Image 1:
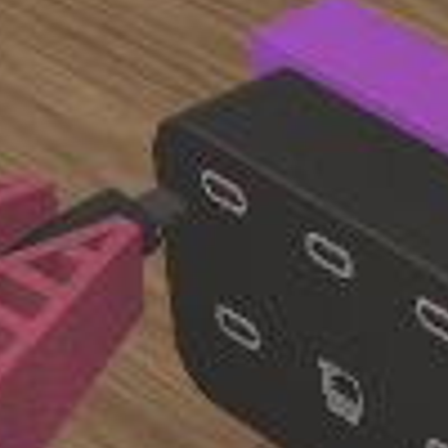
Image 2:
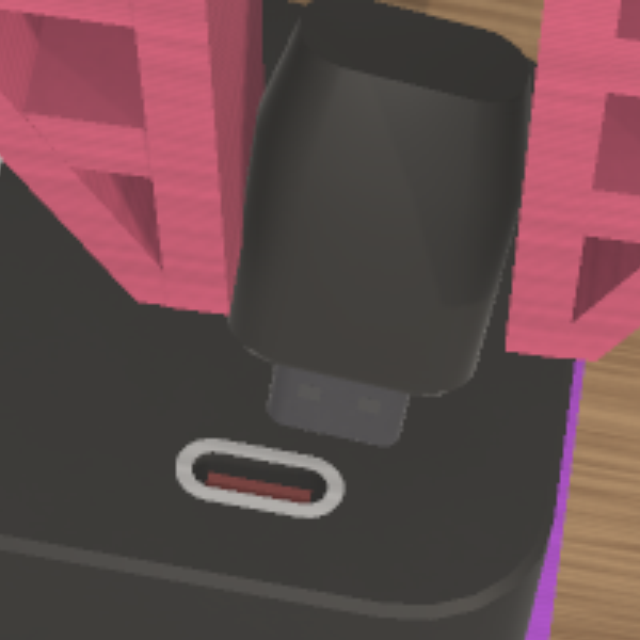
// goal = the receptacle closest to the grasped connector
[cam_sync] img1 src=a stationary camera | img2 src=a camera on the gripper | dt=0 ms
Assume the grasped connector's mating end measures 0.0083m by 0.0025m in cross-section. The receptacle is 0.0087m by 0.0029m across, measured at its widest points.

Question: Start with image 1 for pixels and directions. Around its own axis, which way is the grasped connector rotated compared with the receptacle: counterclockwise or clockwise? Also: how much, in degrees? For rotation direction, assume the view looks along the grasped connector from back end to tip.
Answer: 2 degrees counterclockwise
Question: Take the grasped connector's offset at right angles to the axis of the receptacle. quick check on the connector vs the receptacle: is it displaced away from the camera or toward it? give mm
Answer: away from the camera, 3.5 mm
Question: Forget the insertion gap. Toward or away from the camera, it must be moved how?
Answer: Toward the camera
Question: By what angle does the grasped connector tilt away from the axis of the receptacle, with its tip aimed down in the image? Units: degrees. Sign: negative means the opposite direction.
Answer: -3
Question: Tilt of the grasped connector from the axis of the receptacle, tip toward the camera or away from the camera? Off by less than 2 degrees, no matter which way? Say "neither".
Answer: Toward
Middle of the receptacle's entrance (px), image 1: (224, 192)
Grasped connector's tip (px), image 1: (173, 197)
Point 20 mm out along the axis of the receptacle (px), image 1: (119, 241)
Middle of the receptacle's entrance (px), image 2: (259, 478)
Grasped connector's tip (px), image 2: (333, 424)
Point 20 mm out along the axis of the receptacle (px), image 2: (273, 253)
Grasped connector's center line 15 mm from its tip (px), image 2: (374, 233)
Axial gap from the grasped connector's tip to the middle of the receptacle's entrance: 6.5 mm
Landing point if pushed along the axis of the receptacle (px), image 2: (326, 490)
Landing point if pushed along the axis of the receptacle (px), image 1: (207, 182)
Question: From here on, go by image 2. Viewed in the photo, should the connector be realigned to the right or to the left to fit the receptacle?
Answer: Left
